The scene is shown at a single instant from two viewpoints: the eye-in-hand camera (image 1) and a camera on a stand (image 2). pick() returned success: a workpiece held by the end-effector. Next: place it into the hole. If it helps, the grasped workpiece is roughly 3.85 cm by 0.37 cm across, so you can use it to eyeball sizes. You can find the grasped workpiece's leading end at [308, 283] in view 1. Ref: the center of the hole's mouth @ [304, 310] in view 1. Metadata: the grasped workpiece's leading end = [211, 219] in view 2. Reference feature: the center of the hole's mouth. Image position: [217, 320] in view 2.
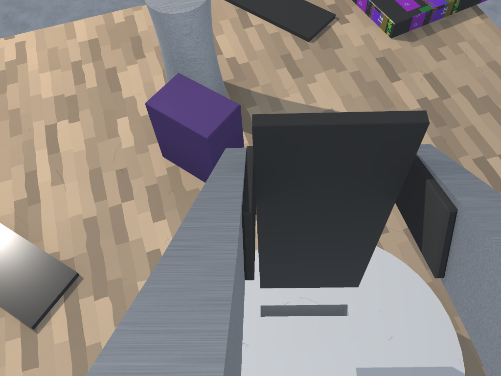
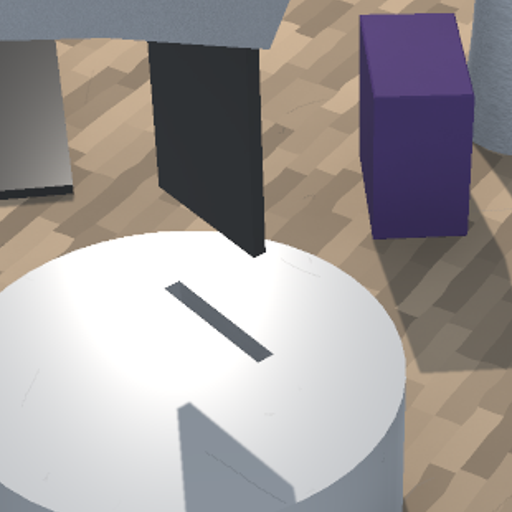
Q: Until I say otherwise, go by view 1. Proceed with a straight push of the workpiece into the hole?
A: Yes. It's lined up and straight, so slide it straight in.
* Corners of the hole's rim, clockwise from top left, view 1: [260, 305], [347, 304], [348, 315], [260, 316]
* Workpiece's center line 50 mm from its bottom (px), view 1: [319, 223]
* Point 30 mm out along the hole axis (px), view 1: [308, 286]
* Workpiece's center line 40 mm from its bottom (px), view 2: [203, 86]
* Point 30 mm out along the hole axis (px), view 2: [212, 231]
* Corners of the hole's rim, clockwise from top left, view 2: [163, 288], [179, 280], [273, 354], [258, 362]
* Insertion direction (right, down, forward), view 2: [-0.09, 0.73, 0.68]
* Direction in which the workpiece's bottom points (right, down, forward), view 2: [-0.10, 0.73, 0.68]
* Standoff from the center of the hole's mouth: 33.6 mm
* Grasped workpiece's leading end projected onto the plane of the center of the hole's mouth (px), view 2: [217, 320]
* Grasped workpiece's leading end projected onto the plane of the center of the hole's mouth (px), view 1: [304, 310]
